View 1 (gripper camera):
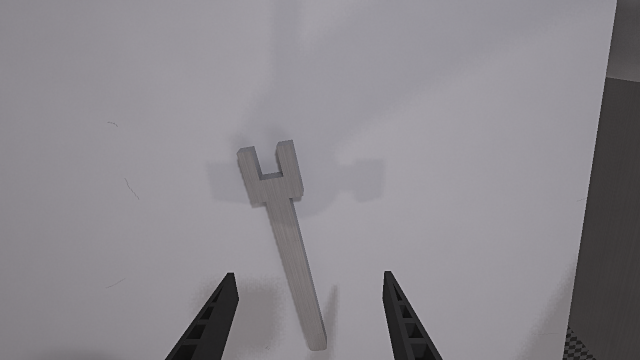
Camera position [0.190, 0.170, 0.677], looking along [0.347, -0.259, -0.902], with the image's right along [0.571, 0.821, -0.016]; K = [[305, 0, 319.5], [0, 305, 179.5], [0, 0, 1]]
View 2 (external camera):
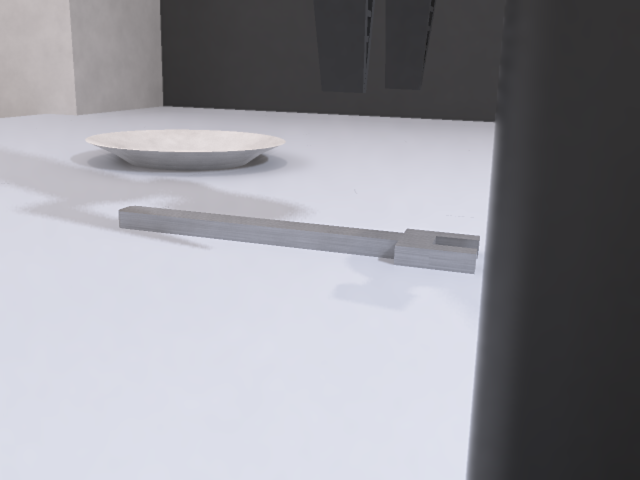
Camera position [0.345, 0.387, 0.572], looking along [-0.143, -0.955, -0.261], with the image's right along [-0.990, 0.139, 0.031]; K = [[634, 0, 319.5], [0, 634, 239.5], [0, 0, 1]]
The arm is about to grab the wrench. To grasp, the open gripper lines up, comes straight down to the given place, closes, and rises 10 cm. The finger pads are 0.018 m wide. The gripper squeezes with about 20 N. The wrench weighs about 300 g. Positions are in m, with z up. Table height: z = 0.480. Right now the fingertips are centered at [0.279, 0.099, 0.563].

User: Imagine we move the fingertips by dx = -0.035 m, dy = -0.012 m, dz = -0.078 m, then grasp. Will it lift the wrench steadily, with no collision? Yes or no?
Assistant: No

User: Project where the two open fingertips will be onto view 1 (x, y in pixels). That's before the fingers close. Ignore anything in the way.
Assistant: [219, 178] and [323, 176]

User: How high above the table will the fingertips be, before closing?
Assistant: 0.005 m
